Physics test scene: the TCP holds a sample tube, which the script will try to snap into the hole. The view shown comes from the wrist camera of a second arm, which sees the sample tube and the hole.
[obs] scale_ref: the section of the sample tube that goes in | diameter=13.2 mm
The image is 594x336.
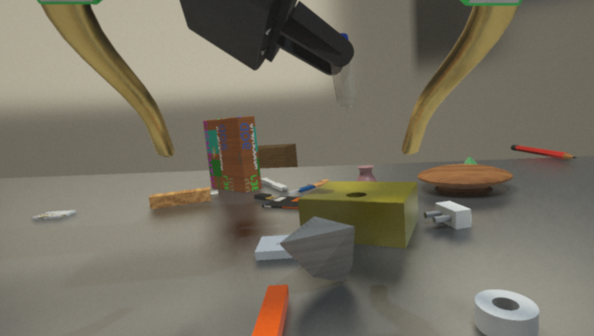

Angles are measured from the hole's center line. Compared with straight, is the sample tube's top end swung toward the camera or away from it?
The top end is swung away from the camera.
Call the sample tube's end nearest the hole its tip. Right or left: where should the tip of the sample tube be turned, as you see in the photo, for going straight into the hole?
left
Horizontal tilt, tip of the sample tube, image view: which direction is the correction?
Left
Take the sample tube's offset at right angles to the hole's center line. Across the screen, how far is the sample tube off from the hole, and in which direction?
2 mm to the left
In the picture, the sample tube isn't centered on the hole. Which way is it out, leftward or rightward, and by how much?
Leftward, 2 mm
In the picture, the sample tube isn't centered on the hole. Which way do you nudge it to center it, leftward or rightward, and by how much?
Rightward, 2 mm
